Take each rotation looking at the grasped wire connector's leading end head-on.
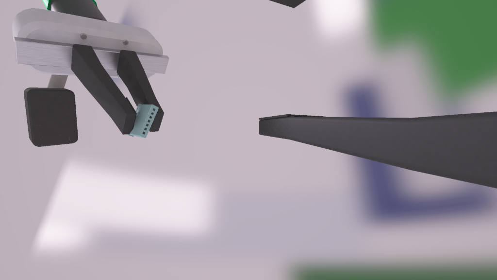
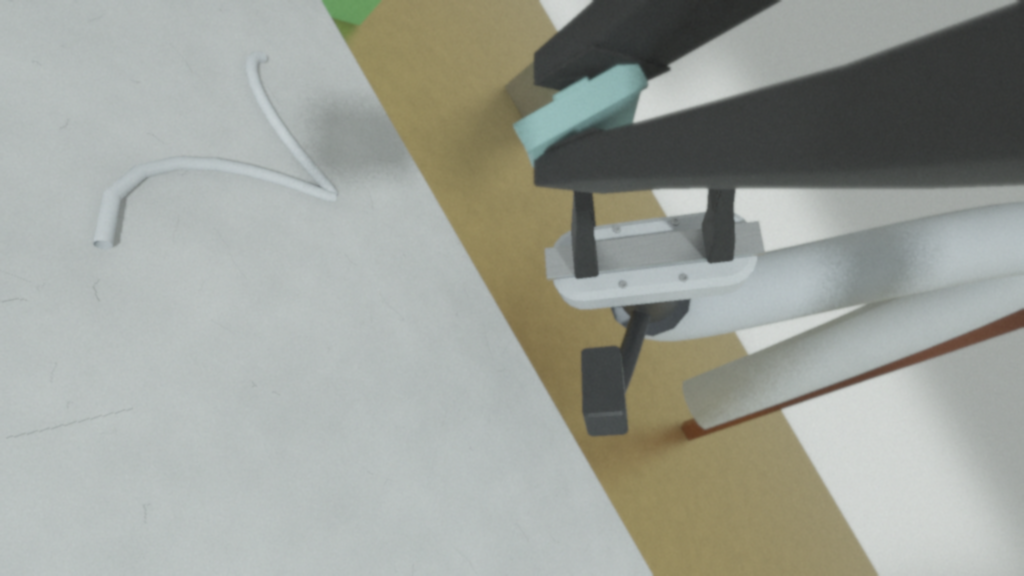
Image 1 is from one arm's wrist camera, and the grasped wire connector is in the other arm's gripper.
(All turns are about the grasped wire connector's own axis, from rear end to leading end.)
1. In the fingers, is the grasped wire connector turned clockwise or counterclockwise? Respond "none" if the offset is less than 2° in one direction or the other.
clockwise
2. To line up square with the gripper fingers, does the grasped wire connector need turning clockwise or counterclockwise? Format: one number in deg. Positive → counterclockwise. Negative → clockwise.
28
